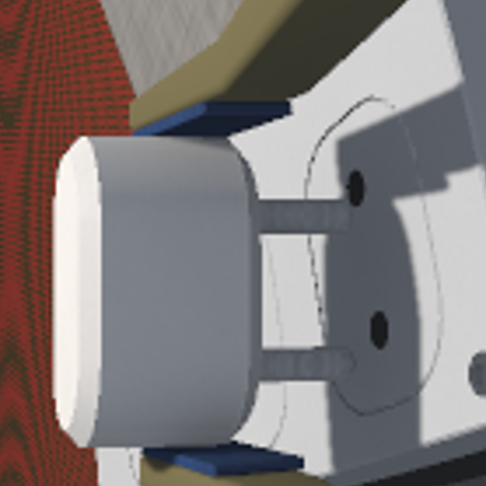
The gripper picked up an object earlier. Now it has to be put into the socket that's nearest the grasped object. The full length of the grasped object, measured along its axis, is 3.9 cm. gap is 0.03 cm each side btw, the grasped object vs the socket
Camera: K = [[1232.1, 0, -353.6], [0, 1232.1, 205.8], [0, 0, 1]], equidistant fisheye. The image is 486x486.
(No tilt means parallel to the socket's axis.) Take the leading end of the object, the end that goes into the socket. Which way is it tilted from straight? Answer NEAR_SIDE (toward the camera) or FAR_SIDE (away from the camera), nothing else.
NEAR_SIDE
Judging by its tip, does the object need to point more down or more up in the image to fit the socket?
up
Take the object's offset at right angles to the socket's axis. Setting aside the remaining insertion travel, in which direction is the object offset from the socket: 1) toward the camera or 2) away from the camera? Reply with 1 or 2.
2
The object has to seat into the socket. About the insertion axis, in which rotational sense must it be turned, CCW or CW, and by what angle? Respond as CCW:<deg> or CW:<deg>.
CCW:14
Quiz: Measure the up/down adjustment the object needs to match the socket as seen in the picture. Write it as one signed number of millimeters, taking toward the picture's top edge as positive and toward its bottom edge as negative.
+4 mm
